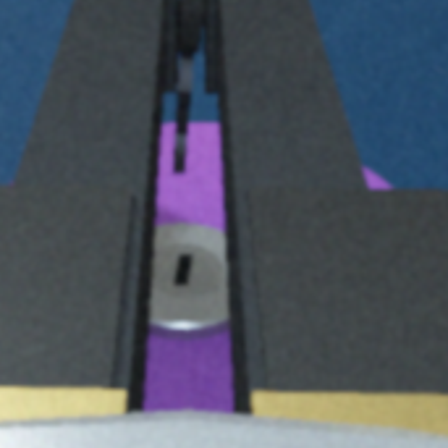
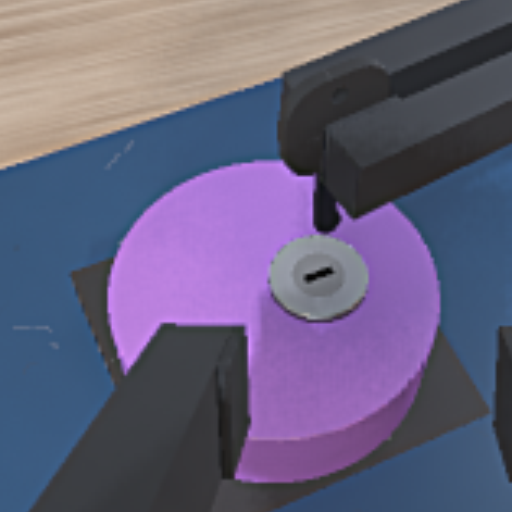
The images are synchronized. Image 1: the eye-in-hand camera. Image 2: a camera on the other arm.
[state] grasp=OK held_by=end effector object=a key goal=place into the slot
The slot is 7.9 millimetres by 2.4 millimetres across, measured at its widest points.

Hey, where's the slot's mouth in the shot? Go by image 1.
(183,269)
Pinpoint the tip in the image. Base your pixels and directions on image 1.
(178,170)
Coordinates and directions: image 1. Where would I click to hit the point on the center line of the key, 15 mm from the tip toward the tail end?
(184,86)
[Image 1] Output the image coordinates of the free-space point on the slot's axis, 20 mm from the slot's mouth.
(185,166)
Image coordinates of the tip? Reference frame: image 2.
(328,230)
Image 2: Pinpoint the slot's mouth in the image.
(318,274)
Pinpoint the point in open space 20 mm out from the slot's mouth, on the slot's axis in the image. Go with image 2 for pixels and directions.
(322,228)
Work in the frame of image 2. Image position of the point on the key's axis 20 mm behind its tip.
(331,172)
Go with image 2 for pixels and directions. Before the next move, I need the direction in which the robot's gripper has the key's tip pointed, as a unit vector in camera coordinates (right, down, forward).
[-0.06, 0.55, 0.83]
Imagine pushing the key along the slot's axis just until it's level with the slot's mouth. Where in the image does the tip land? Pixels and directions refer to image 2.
(323,276)
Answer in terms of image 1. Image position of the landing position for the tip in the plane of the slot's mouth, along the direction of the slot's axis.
(177,272)
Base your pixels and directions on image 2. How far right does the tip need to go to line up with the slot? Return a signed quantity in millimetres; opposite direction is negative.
-1.3
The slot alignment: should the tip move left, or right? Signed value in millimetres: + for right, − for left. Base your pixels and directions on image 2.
-1.3
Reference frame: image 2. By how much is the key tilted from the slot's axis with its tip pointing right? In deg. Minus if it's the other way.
+1
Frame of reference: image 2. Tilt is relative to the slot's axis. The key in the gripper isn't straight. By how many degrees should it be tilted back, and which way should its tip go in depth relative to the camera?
2°, tip away from the camera
